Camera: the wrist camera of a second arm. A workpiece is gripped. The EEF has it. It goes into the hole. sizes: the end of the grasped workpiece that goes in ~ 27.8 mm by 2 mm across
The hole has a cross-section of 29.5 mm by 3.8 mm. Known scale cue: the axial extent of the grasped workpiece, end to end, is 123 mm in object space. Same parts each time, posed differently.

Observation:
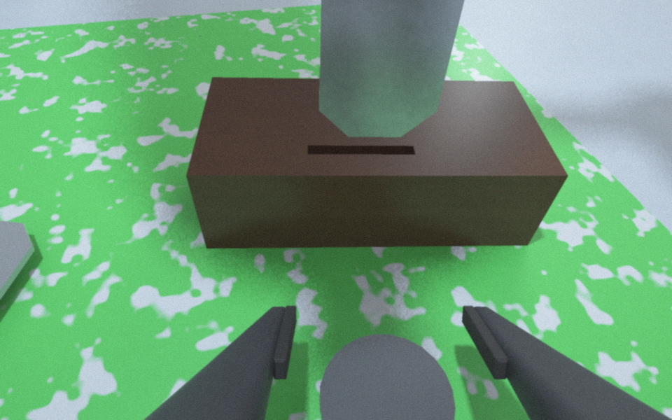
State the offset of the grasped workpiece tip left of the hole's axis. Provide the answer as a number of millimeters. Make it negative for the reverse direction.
-3
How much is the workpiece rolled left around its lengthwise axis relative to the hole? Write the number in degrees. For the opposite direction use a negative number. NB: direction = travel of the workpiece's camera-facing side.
0

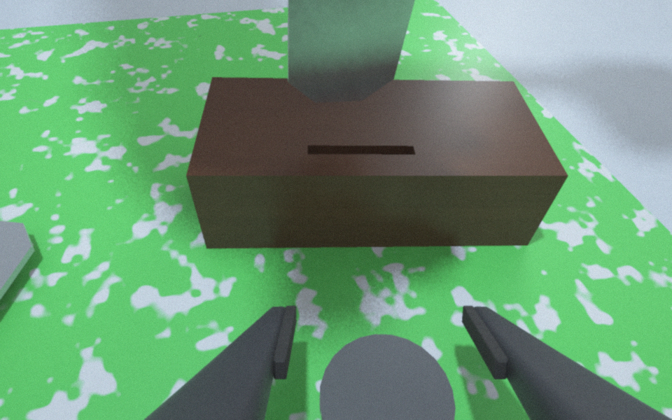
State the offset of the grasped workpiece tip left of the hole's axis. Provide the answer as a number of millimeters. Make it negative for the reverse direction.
+7
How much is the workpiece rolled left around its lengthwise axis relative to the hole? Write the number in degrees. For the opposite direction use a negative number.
-7

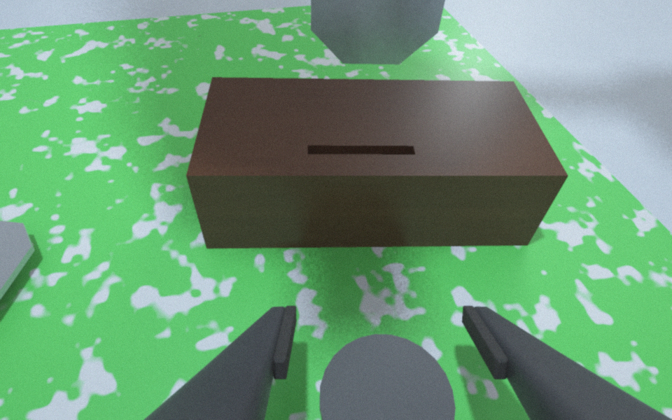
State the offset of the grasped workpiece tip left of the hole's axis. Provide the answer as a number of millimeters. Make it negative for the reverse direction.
0
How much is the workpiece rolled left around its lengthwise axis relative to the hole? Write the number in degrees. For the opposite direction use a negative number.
0

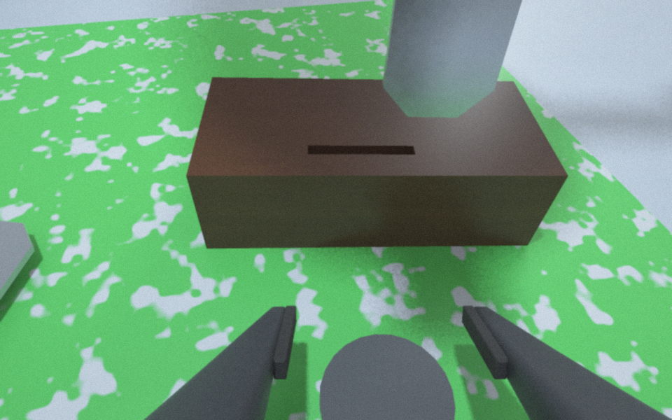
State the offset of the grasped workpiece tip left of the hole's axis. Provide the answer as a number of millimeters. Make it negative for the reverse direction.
-17
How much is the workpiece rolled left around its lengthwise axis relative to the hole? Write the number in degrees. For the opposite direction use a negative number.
-1

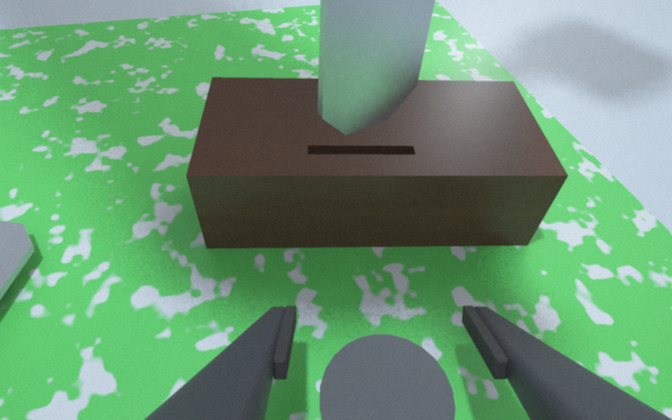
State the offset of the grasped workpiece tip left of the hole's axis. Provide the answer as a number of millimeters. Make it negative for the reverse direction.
-1
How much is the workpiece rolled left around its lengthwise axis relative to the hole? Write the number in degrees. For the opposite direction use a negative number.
-30

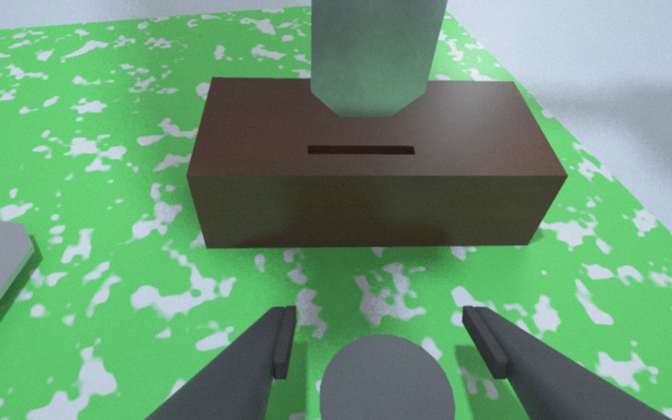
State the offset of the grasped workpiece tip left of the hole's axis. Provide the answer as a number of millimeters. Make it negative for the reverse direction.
0
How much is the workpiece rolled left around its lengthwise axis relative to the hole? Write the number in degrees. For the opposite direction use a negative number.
-1

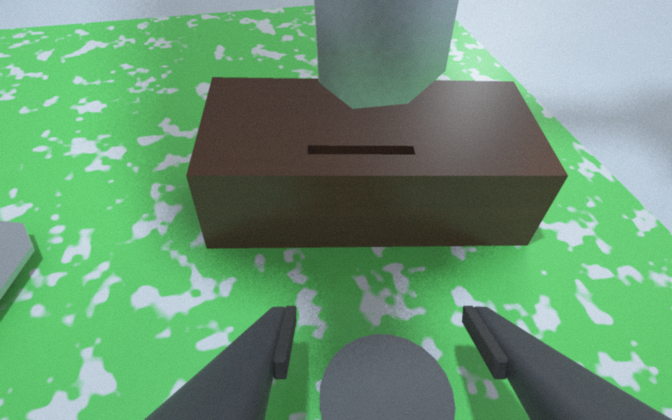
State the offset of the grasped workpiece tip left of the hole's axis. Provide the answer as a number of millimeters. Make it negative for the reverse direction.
-3
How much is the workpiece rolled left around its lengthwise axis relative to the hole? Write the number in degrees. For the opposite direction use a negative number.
-5

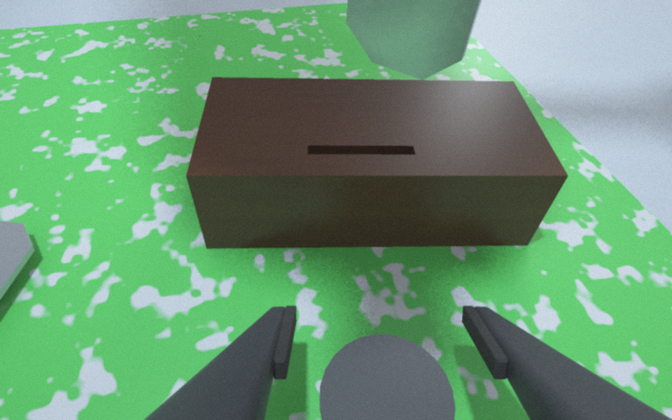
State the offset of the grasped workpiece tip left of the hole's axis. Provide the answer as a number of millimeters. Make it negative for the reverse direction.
-6
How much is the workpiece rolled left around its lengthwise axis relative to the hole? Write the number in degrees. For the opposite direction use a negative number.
+31
